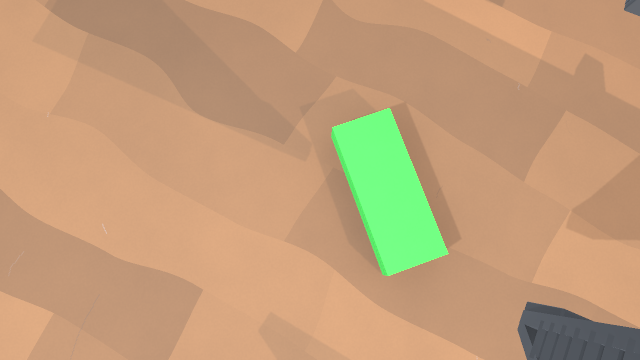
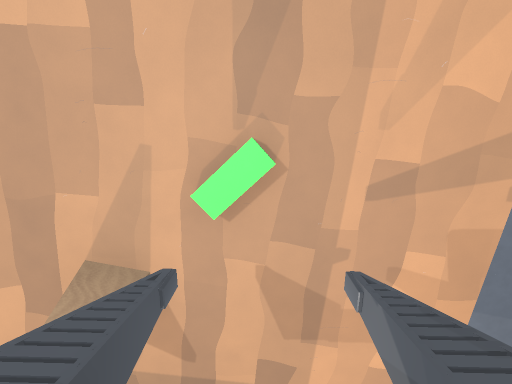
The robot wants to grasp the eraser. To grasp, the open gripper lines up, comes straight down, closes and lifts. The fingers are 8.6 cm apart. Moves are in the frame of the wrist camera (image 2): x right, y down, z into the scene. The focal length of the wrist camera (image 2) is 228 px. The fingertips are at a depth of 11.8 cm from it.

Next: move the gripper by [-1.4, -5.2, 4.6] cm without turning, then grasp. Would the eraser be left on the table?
No.
